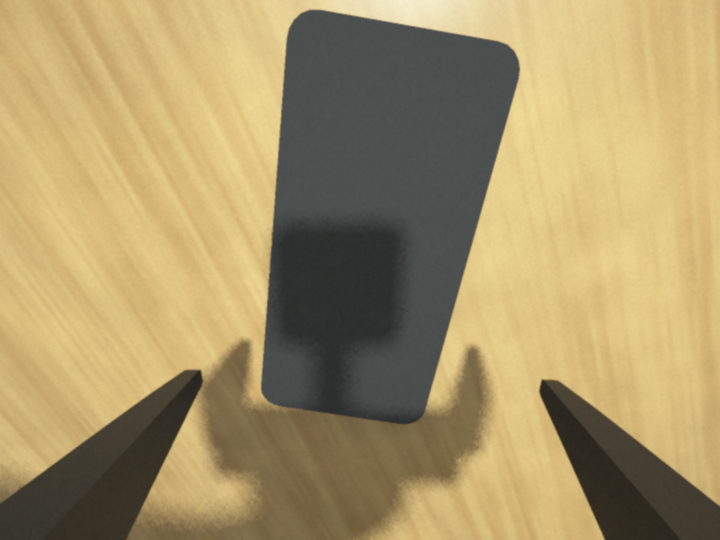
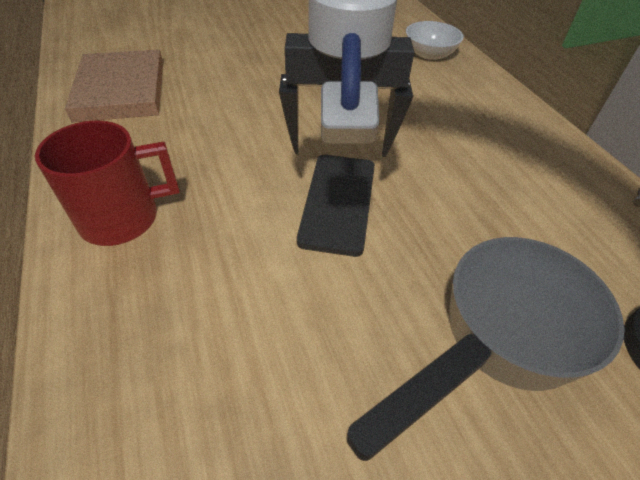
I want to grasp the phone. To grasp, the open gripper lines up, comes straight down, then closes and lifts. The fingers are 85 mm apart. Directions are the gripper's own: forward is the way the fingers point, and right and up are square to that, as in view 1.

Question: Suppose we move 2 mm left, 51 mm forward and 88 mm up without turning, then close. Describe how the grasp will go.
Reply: A finger catches its edge, and pushes it aside.

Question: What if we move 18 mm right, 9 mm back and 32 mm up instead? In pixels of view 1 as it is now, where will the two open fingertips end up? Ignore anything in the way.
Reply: [248, 272] and [680, 281]
